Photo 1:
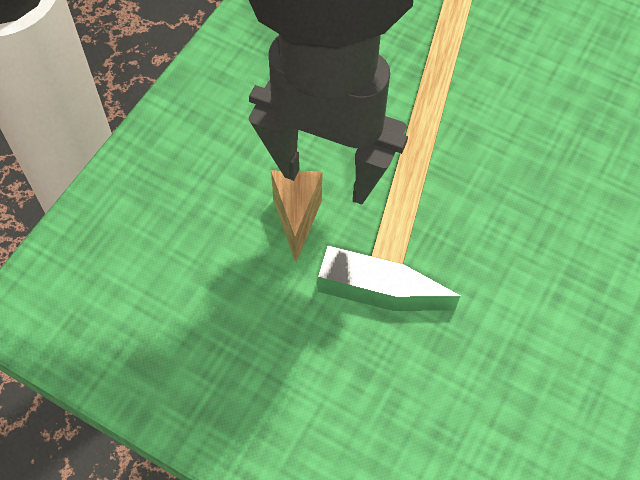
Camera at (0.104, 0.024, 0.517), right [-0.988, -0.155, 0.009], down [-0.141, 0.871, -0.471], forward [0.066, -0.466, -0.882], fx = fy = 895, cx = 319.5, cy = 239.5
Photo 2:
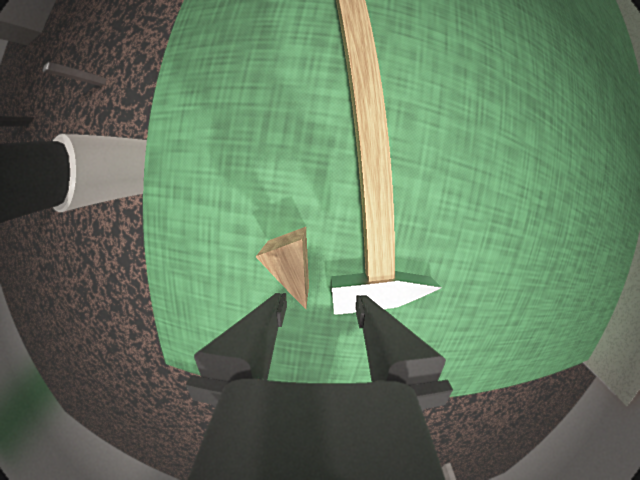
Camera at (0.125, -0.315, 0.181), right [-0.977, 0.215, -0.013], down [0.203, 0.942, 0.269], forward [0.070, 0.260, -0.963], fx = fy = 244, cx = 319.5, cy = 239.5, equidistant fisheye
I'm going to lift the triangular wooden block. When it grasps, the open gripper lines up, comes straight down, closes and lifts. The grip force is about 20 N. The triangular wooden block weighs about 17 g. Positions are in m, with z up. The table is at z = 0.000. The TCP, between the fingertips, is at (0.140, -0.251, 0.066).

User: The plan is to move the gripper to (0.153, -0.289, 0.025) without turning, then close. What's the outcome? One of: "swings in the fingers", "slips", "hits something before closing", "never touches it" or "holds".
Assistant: never touches it

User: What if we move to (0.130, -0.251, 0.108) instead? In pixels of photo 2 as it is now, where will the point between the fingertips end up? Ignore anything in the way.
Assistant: (345, 348)

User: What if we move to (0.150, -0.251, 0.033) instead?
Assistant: (307, 278)

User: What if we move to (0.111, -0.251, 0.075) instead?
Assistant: (378, 297)

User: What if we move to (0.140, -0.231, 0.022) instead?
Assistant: (327, 293)
